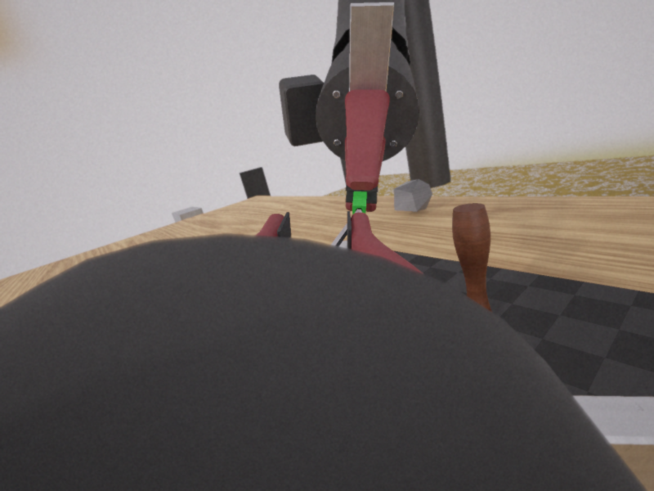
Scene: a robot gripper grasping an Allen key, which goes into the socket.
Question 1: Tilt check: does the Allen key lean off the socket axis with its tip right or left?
right
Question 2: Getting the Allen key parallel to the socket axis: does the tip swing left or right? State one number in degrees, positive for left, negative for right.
+12.7
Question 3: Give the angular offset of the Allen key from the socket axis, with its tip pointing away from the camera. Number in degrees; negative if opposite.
+18.0
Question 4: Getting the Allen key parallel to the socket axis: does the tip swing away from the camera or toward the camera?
toward
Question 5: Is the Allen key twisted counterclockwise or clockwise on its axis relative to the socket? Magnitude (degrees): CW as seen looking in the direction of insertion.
Can't tell exactly from this view: somewhere between 11.0° clockwise and 35.0° counterclockwise. I'd look again from closer, or from another side.
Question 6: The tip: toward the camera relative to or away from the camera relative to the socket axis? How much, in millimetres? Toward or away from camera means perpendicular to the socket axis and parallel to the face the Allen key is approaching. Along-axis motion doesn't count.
toward, 6.1 mm
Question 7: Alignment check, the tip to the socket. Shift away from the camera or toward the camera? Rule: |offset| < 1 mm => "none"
away
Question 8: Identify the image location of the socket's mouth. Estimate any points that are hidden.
(359, 210)
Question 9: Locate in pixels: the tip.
(359, 212)
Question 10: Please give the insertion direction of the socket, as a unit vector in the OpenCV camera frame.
[0.11, -0.70, 0.70]
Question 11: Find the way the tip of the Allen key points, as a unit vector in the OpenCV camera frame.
[0.33, -0.43, 0.84]
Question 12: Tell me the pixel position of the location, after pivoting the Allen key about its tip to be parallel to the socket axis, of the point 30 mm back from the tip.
(355, 262)
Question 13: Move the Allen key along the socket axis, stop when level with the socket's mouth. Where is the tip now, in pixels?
(359, 200)
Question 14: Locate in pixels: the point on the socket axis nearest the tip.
(358, 222)
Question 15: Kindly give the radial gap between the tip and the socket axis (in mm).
6.1 mm
